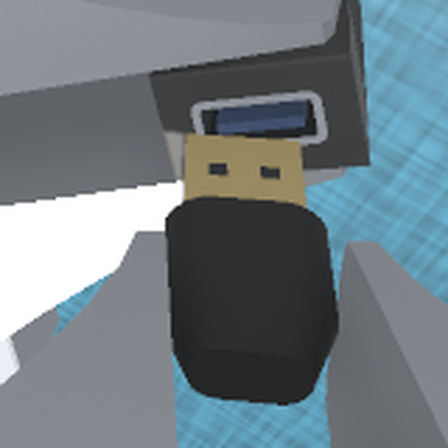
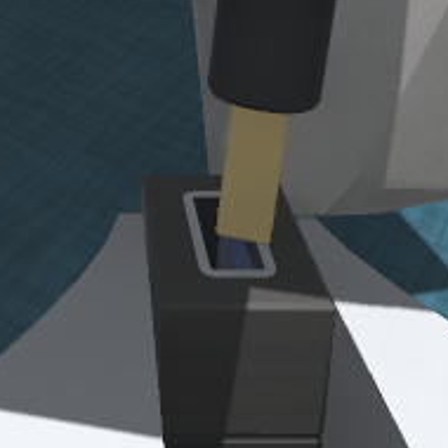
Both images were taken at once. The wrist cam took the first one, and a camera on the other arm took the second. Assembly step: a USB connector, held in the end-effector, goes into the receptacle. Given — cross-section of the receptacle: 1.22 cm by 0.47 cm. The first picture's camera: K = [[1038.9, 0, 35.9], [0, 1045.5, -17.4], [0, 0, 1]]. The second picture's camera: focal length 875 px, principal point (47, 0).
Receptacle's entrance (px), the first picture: (258, 122)
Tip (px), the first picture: (241, 152)
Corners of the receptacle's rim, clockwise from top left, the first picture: (199, 109), (311, 98), (319, 135), (207, 145)
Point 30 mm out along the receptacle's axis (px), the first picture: (237, 320)
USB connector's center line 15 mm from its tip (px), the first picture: (245, 254)
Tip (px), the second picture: (246, 210)
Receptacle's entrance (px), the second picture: (226, 230)
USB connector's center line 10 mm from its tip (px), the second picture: (261, 105)
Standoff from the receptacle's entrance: 3.3 mm
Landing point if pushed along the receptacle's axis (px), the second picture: (244, 242)
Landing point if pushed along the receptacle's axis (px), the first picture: (243, 134)
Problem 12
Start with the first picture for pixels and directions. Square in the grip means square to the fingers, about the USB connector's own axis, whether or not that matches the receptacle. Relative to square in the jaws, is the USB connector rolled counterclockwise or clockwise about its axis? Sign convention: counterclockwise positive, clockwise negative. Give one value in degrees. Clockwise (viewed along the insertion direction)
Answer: 1
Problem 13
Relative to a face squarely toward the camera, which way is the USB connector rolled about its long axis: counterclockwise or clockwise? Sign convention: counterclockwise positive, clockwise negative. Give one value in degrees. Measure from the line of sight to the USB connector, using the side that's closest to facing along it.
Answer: -6
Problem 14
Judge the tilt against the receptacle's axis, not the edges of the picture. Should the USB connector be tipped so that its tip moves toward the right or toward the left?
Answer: Its tip should move toward the right.
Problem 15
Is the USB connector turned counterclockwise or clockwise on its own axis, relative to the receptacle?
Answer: Clockwise
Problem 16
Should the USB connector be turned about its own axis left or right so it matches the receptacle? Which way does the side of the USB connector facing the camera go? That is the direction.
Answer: Left
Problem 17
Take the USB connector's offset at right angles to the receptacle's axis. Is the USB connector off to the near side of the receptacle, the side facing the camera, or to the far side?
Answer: far
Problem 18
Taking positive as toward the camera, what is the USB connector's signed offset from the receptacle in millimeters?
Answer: -1.8 mm
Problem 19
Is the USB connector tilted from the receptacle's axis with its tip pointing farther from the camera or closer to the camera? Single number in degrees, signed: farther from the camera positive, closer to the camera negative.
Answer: -4
